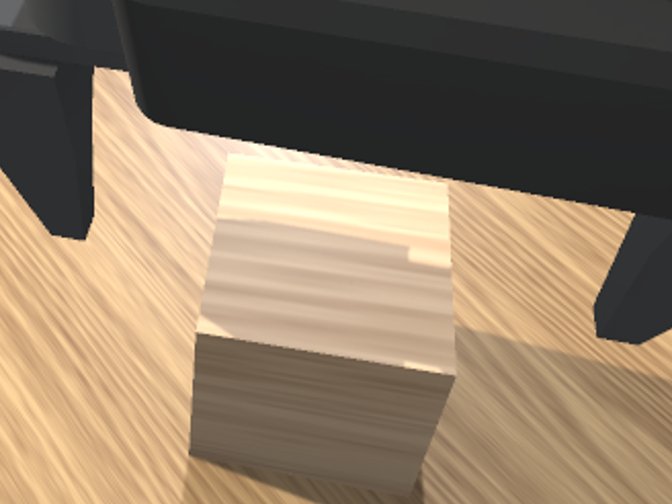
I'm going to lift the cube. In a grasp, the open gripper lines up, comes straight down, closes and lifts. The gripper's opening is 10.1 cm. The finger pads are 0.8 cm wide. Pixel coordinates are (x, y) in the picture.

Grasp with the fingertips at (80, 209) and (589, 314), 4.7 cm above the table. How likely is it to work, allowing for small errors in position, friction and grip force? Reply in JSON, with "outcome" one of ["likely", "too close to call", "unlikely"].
{"outcome": "too close to call"}
